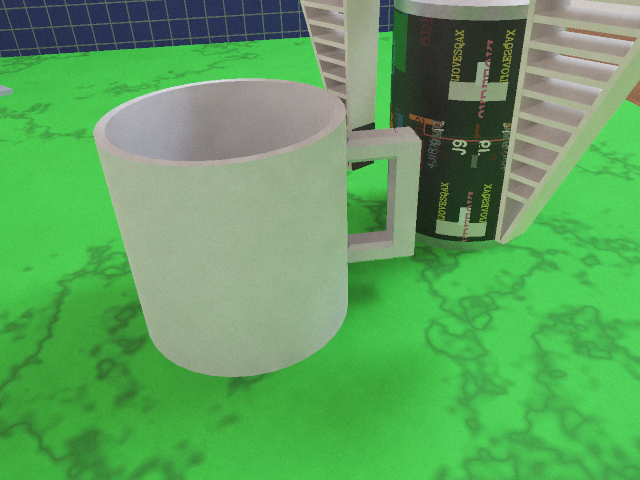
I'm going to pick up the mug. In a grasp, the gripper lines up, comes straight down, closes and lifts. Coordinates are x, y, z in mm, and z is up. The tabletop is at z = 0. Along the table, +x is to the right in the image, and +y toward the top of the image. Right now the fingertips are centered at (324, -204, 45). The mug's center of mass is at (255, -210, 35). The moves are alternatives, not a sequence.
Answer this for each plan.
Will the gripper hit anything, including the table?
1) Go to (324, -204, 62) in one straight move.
No.
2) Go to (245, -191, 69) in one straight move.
Yes.
